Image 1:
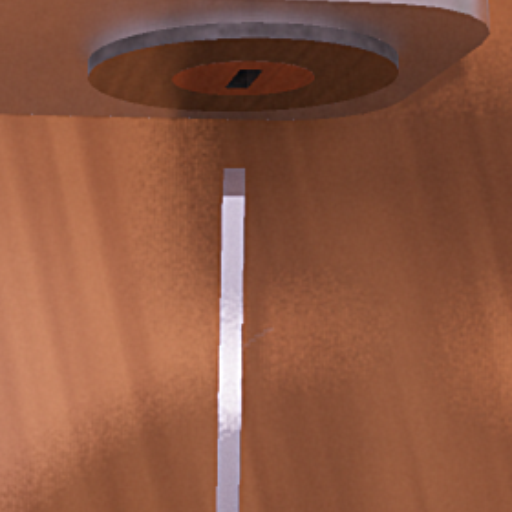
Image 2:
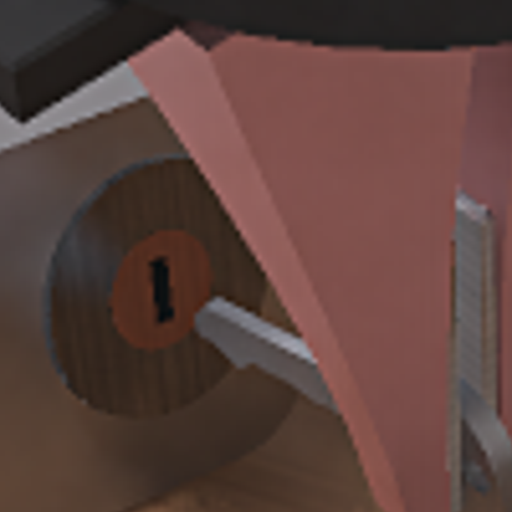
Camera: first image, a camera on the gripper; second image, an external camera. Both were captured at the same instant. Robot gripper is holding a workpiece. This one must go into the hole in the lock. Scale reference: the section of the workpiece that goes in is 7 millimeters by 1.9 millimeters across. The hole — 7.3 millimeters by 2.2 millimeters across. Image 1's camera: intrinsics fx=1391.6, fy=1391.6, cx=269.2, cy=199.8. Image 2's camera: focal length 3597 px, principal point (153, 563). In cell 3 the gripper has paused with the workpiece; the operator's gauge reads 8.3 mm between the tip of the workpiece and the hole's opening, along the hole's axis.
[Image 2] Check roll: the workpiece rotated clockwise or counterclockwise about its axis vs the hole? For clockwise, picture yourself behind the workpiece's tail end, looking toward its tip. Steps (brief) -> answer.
Across its tip, its midline runs from (196, 326) to (210, 316)
Matched to the hole, that would run from (196, 324) to (210, 318)
So it's rolled about 12° counterclockwise
Answer: Counterclockwise
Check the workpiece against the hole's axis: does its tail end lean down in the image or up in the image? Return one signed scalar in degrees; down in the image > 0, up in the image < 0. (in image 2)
2
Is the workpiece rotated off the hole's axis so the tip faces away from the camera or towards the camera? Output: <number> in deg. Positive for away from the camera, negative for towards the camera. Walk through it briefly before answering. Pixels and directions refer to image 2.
If it were straight, the workpiece would be seen about 41° from end-on
It's seen about 40° from end-on
Its tail end leans 41 - 40 = 1° towards the camera, so its tip points away from the camera
Answer: 1
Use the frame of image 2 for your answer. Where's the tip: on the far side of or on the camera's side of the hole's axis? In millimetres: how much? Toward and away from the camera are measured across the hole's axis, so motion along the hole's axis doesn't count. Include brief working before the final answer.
Image 2: tip at (203, 321), hole at (161, 290)
Image 1: tip at (234, 170), hole at (243, 78)
Let g be the gap along the axis, d the offset away from image 2's camera, and s the offset downward in image 2
s ≈ 1.1 mm
In image 2 it looks 5.3 mm out along the axis: 0.65 g + 0.76 d = 5.3
In image 1 it looks 8.2 mm out along the axis: 0.97 g + 0.18 d + 0.15 s = 8.2
Solving: g = 8.3 mm, d = -0.1 mm
Answer: 0.1 mm to the camera's side
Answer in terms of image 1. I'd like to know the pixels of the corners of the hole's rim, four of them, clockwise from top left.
(239, 68), (263, 69), (247, 88), (224, 87)
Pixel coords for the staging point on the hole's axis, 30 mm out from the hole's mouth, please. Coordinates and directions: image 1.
(250, 411)
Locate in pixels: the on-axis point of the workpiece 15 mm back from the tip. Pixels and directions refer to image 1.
(231, 335)
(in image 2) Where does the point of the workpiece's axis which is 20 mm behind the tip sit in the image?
(318, 381)
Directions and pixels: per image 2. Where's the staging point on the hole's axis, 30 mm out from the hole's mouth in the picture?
(341, 372)
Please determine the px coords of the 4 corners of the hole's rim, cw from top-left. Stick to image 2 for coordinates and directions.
(149, 261), (165, 254), (173, 318), (157, 325)
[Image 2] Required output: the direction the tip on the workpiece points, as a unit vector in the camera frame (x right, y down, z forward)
[-0.56, -0.34, 0.76]
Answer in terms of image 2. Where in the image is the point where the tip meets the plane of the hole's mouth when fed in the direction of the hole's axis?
(155, 299)
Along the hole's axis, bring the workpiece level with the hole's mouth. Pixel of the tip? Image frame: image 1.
(232, 80)
